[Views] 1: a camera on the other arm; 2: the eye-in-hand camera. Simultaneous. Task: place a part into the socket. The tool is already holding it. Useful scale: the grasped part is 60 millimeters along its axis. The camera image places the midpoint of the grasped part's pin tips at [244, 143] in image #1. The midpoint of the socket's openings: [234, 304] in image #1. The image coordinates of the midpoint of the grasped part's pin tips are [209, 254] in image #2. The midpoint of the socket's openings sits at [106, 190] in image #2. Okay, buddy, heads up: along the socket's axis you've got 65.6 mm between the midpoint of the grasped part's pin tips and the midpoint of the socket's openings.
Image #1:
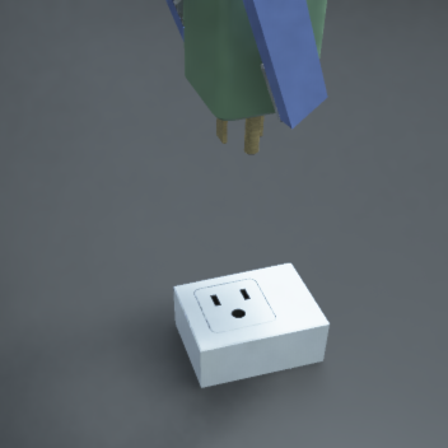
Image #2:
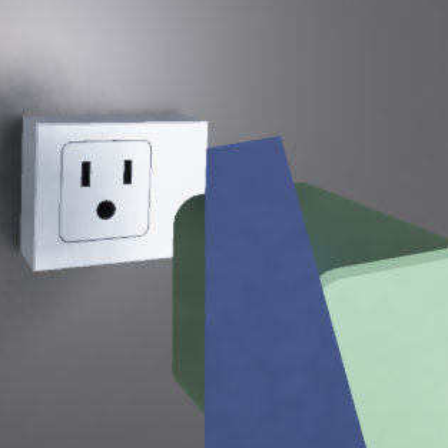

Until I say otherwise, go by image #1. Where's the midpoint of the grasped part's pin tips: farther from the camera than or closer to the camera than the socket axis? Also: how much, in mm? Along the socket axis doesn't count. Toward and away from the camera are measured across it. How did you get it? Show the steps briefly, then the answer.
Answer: Image #1: tip at [244, 143], socket at [234, 304]
Image #2: tip at [209, 254], socket at [106, 190]
Let g be the gap along the axis, d the offset away from image #1's camera, and s the offset to the right in image #1
s ≈ 2.3 mm
In image #1 it looks 52.1 mm out along the axis: 0.79 g + 0.62 d = 52.1
In image #2 it looks -1.7 mm across the axis (down is positive): -0.95 d - 0.31 s = -1.7
Solving: g = 65.1 mm, d = 1.0 mm
Answer: 1.0 mm farther
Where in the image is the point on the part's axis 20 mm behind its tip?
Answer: [248, 79]
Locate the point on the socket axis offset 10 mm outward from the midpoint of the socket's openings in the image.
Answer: [234, 284]
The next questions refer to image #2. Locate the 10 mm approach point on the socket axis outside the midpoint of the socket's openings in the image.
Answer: [117, 198]
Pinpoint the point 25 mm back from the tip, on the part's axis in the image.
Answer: [269, 297]
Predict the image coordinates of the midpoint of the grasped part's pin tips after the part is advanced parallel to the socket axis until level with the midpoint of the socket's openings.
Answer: [114, 189]
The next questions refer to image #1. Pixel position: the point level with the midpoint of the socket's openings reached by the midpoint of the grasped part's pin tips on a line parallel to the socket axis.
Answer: [239, 303]
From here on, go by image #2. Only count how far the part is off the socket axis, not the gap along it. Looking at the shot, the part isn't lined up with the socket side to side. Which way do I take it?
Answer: Left
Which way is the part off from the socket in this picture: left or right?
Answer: right
